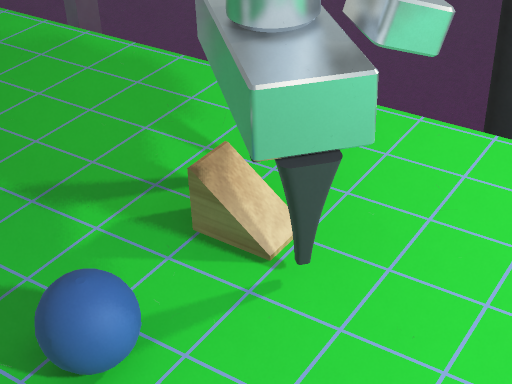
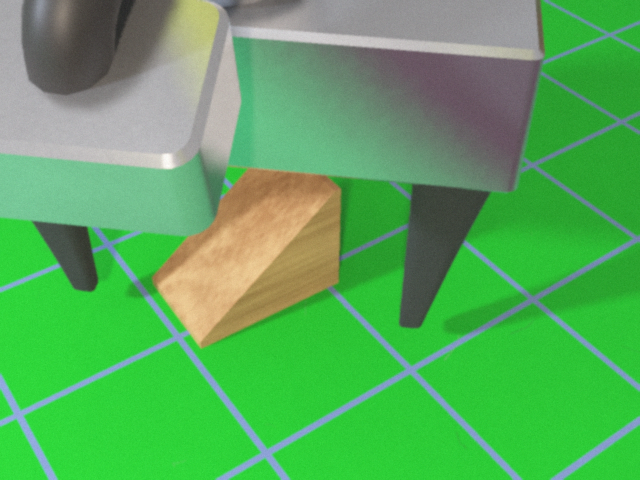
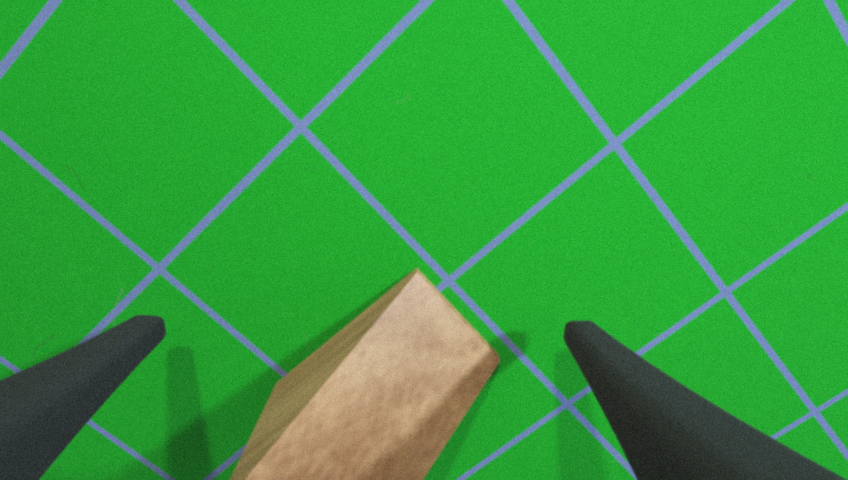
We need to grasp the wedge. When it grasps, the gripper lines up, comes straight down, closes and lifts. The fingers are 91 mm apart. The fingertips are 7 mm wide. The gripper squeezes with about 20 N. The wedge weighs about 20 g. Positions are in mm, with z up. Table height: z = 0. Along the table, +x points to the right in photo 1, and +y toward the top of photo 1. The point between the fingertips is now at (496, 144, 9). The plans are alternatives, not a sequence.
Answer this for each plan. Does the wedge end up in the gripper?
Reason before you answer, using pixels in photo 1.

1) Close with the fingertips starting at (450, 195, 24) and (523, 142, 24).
Open fingertips: (193, 135) and (329, 183)
Their height above the table: 24 mm
Way in: clear.
Between the pads: nothing. They close 10 mm to the side of it.
Answer: No

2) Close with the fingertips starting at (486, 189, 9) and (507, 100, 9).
Open fingertips: (257, 162) and (300, 257)
Their height above the table: 9 mm
Way in: clear.
The fingers overlap it by 10 mm from their tips.
They meet a corner or a slope.
That's too steep for friction to hold.
Answer: No

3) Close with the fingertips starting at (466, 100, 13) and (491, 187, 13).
Open fingertips: (216, 253) and (266, 157)
Their height above the table: 13 mm
Way in: clear.
The fingers overlap it by 18 mm from their tips.
Width at the pads: 34 mm
Once gripped, the pads press on it about 15° from head-on.
Weight: about 20 g
Center of mass: (236, 204), 3 mm horizontally from the middle of where it's gripped
The pads can hold that.
Answer: Yes

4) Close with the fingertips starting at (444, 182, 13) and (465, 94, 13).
Open fingertips: (182, 164) and (211, 261)
Their height above the table: 13 mm
Way in: clear.
The fingers overlap it by 25 mm from their tips.
They meet a corner or a slope.
That's too steep for friction to hold.
Answer: No

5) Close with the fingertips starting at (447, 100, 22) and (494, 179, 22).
Open fingertips: (175, 238) and (270, 151)
Their height above the table: 22 mm
Way in: clear.
The fingers overlap it by 10 mm from their tips.
Width at the pads: 31 mm
Once gripped, the pads press on it head-on.
Weight: about 20 g
Center of mass: (236, 204), 4 mm horizontally from the middle of where it's gripped
The pads can hold that.
Answer: Yes
